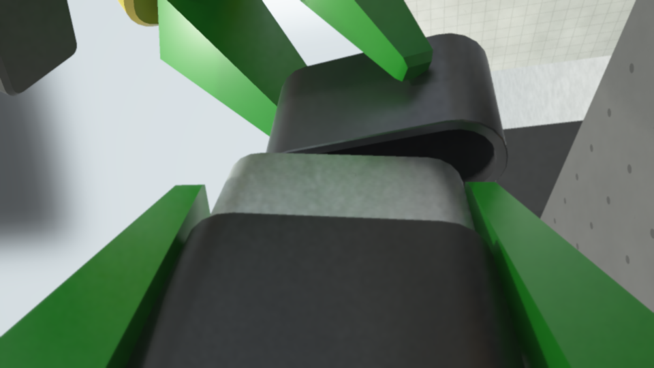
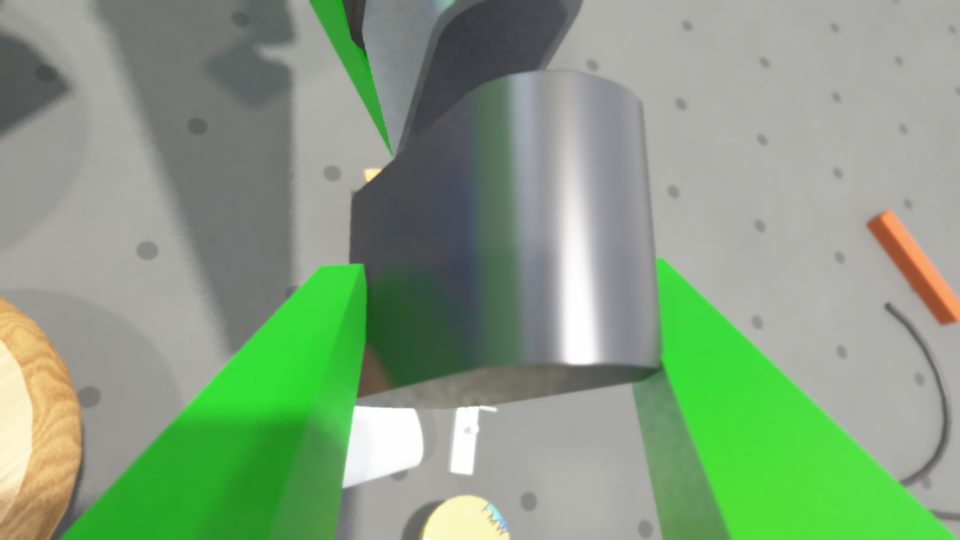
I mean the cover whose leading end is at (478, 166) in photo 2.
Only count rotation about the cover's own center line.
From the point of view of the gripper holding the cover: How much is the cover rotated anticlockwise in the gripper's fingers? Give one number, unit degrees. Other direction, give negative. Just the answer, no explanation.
-31.7
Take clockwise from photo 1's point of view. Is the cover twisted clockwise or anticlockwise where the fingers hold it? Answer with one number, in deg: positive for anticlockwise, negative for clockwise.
31.7
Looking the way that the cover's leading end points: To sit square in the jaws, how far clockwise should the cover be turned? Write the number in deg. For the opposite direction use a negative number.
-31.7
